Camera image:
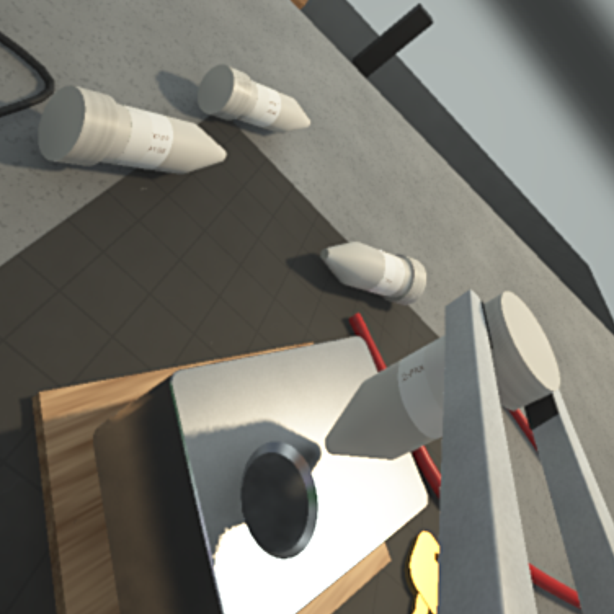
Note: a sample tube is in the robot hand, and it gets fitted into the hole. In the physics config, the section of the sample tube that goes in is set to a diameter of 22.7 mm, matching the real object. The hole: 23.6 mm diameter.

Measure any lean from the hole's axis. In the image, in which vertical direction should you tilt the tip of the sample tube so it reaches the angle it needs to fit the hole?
Down
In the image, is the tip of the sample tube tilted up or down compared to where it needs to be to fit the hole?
up
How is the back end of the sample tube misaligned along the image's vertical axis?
Tilted down
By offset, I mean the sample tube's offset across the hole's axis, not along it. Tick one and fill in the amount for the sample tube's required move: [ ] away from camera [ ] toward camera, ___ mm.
Toward camera, 21 mm
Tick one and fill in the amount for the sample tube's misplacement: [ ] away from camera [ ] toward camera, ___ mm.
Away from camera, 21 mm
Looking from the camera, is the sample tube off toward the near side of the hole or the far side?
Far side
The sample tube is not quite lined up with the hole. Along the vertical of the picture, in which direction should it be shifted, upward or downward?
Downward
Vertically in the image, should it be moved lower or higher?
Lower
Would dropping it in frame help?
Yes
